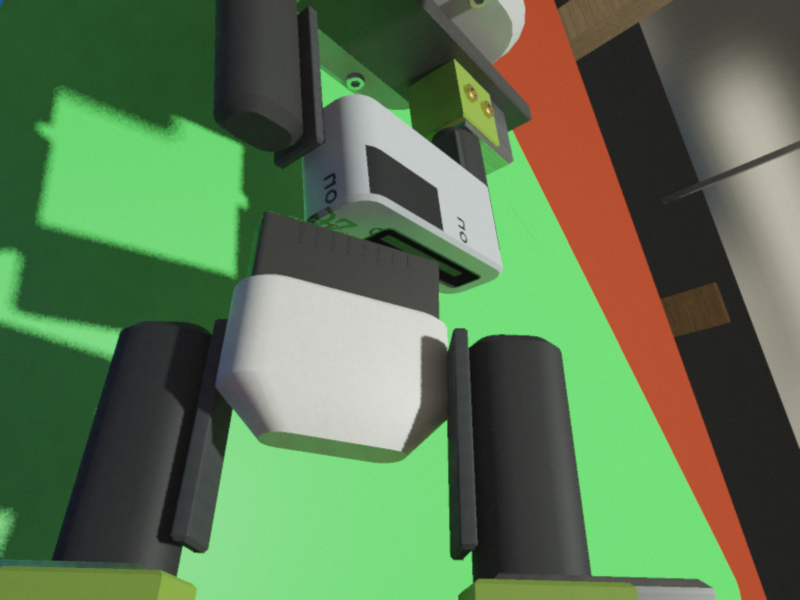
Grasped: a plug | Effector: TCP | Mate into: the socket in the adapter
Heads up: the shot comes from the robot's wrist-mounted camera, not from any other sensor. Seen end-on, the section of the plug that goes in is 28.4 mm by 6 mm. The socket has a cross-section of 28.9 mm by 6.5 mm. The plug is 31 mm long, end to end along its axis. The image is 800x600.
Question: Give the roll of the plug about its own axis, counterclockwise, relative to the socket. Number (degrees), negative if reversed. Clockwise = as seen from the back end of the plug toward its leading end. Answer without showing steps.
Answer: 26
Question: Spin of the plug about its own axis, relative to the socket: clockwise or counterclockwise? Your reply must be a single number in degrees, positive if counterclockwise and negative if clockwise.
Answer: 26
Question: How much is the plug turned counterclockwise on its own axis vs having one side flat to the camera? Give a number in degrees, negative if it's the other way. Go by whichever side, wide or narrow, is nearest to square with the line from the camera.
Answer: -19
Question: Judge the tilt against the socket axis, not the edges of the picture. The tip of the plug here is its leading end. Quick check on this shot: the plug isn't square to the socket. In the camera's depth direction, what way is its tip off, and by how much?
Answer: Away from the camera, 9°
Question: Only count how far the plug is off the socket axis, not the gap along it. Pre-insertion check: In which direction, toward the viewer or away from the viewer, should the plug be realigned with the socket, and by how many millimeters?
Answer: Away from the viewer, 14.9 mm
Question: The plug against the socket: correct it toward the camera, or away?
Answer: away
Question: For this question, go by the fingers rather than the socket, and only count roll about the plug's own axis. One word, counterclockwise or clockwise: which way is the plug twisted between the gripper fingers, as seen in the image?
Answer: clockwise
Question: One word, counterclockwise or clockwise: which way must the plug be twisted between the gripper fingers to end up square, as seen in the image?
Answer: counterclockwise
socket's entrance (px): (425, 261)
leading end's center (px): (350, 247)
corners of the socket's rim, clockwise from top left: (357, 242), (388, 227), (481, 277), (453, 288)
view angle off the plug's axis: 54°
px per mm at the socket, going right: 5.6
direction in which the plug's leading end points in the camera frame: [0.02, -0.85, 0.52]
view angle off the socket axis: 64°
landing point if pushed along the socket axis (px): (348, 227)
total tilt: 11°
